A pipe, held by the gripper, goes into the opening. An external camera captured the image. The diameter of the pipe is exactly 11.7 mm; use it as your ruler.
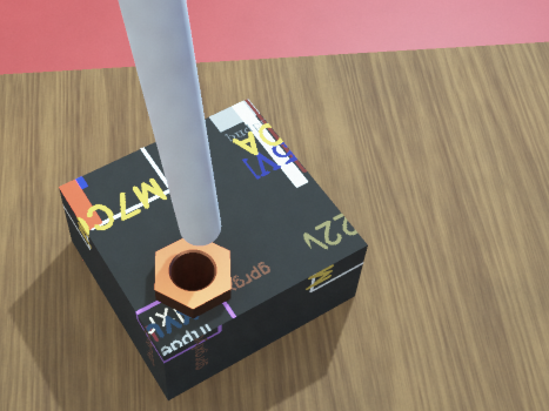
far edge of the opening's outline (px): (192, 251)
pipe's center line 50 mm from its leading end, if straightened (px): (197, 110)
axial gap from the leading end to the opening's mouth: 9.0 mm
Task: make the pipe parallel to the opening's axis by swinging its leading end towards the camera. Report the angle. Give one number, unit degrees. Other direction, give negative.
10
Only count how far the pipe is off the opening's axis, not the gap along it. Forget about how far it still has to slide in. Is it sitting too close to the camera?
No
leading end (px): (200, 226)
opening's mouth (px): (192, 270)
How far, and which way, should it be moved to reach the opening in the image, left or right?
2.5 mm left
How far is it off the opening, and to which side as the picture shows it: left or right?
2.5 mm to the right
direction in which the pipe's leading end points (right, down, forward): [0.08, 0.42, 0.90]
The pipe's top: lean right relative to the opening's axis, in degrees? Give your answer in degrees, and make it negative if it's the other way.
-4
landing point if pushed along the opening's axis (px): (200, 243)
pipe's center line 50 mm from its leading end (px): (182, 143)
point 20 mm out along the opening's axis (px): (191, 231)
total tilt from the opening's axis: 11°
